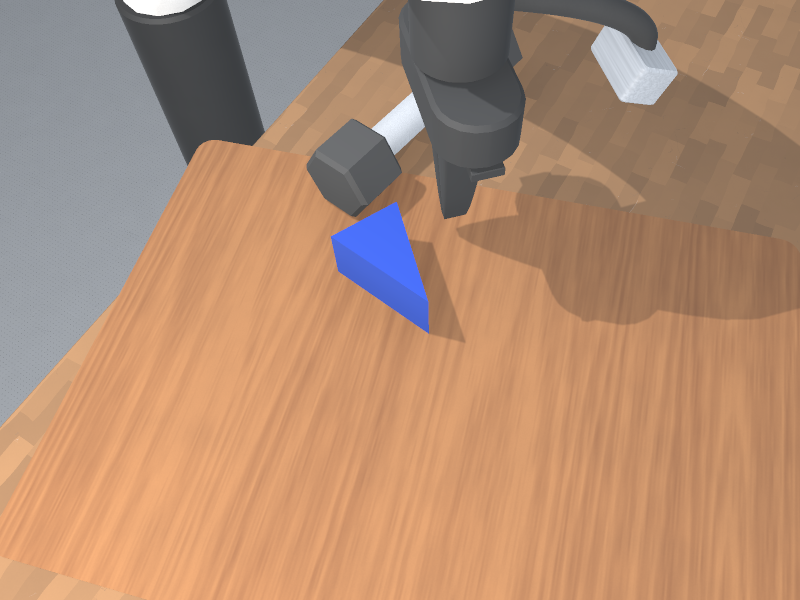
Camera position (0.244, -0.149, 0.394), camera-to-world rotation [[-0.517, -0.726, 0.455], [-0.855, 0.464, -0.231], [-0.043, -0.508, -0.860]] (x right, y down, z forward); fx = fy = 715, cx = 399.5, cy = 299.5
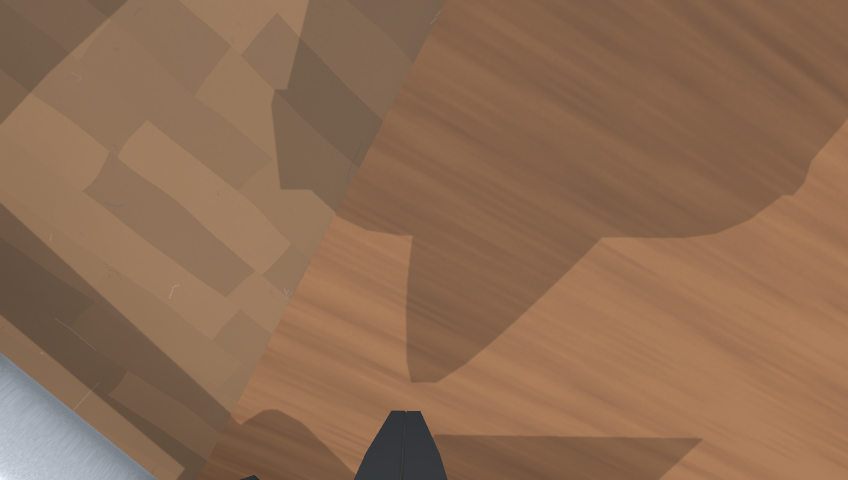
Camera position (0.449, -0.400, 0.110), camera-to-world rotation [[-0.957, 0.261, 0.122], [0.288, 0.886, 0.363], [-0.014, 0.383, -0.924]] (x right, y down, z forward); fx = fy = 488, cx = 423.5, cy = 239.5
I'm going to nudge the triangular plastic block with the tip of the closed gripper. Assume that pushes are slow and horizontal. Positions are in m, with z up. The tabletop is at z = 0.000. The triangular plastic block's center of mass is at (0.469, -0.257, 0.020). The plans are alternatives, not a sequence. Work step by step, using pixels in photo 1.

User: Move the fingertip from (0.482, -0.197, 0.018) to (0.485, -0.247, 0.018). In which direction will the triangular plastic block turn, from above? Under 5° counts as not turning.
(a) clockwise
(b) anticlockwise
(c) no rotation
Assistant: Center of mass: (386, 263)
Path: (292, 293) to (360, 253)
Looking along the push, its line passes 0.016 m left of the center of mass.
Pushing on the left turns it clockwise.
Answer: a

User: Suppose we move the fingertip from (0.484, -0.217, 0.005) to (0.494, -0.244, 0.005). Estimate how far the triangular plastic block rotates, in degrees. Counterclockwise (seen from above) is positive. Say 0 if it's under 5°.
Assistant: Center of mass: (386, 263)
Path: (322, 286) to (351, 257)
Looking along the push, its line passes 0.028 m left of the center of mass.
Pushing on the left turns it clockwise.
Answer: -30

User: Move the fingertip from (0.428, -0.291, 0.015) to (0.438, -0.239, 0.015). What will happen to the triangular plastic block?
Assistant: Center of mass: (386, 263)
Path: (468, 290) to (388, 316)
Looking along the push, its line passes 0.034 m left of the center of mass.
Pushing on the left turns it clockwise.
Answer: It slides, and turns clockwise by about 40° (seen from above).

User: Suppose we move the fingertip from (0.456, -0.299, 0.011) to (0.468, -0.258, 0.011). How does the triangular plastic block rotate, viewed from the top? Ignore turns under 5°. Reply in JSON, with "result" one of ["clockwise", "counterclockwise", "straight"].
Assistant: Center of mass: (386, 263)
Path: (454, 255) to (389, 270)
The line of the push goes through the center of mass.
That leaves almost no lever to turn it.
Answer: {"result": "straight"}
